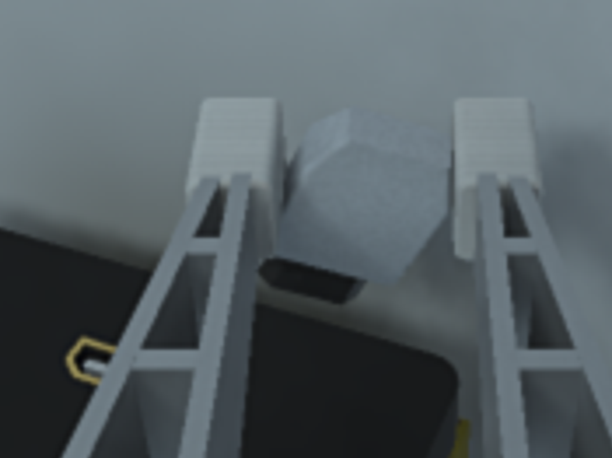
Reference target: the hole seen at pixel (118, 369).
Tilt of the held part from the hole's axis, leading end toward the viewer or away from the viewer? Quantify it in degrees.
16° away
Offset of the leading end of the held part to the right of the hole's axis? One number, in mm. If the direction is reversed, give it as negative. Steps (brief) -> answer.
Leading end at (306, 283), hole at (118, 369)
Gap along the axis ≈ 18.1 mm
Pushed straight in, it lands at (312, 373)
Its miss has a component of 191.1 px to the right
Scale that way ≈ 7.1 px/mm
Offset = 191.1 / 7.1 = 26.9 mm
Answer: 26.9
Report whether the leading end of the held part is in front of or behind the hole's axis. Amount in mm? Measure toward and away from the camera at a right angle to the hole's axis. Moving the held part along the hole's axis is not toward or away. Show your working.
Leading end at (306, 283), hole at (118, 369)
Gap along the axis ≈ 18.1 mm
Pushed straight in, it lands at (312, 373)
Its miss has a component of 34.0 px toward the viewer
Scale that way ≈ 5.28 px/mm
Offset = 34.0 / 5.28 = 6.4 mm
Answer: 6.4 mm in front
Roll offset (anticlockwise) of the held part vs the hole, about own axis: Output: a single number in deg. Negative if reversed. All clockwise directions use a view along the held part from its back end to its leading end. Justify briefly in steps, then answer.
Across its leading end, its midline runs from (256, 270) to (355, 295)
Matched to the hole, that would run from (261, 255) to (351, 310)
So it's rolled about 21° anticlockwise
Answer: 21
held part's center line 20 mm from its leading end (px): (360, 198)
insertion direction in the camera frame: [0.00, 0.76, 0.65]
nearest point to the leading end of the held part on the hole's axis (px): (99, 279)
